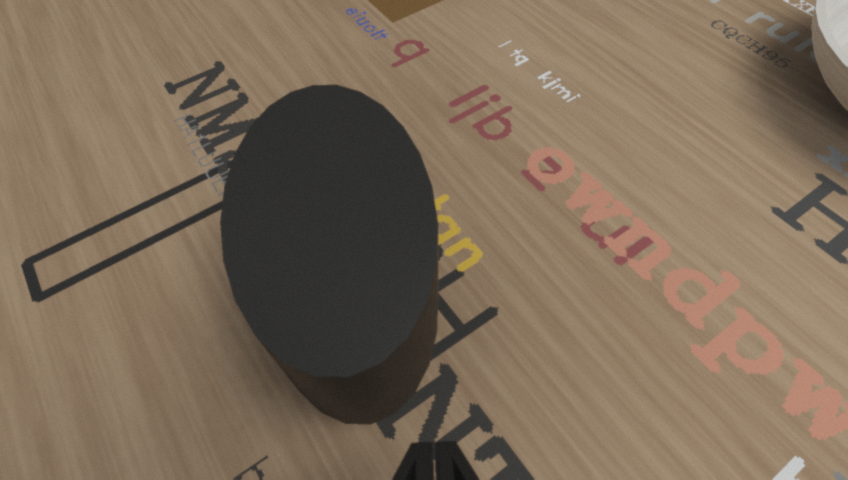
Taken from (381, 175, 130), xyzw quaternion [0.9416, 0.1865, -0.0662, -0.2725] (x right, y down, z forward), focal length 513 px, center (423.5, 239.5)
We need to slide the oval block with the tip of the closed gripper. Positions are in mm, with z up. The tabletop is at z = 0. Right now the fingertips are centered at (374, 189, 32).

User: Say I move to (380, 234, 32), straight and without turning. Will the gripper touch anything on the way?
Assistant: No
